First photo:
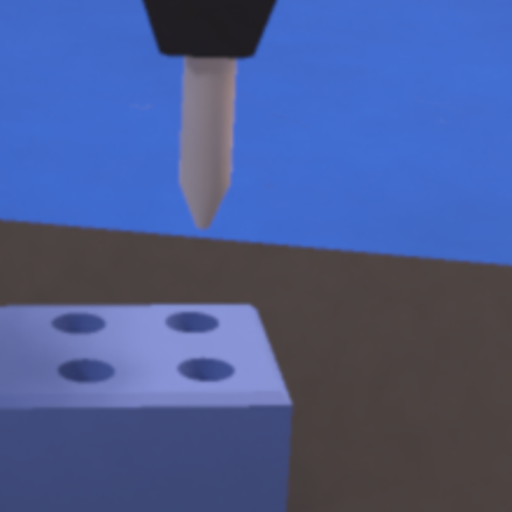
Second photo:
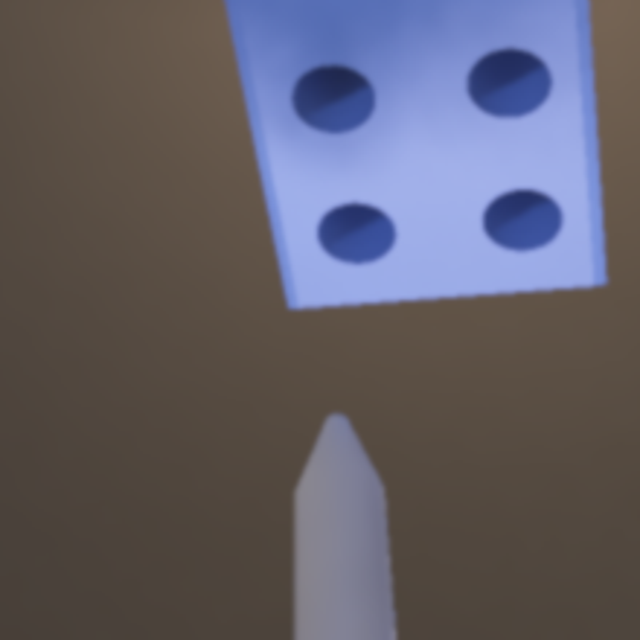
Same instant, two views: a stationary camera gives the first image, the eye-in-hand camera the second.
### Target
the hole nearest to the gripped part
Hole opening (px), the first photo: (205, 369)
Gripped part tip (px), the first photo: (202, 227)
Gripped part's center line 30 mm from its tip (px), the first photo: (209, 63)
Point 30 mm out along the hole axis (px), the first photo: (212, 217)
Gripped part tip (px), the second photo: (336, 421)
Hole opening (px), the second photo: (356, 233)
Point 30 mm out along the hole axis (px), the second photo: (348, 444)
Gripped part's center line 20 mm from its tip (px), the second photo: (344, 621)
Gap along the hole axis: 28.6 mm
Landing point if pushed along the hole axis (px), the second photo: (346, 224)
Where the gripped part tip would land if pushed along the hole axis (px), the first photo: (196, 372)
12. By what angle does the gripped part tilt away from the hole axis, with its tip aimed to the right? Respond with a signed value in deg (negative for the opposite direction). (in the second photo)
-5
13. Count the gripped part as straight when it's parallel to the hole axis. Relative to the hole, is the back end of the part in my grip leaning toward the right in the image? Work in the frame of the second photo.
Yes
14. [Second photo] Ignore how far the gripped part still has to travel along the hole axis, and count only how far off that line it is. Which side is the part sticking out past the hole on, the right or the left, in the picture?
left
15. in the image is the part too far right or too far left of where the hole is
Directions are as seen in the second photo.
too far left
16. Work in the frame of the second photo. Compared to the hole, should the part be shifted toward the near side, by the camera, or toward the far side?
Toward the far side, 1.6 mm.
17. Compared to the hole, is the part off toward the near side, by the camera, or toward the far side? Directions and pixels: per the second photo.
Toward the near side, 1.6 mm.
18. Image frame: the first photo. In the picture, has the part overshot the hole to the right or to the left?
It has overshot to the left.
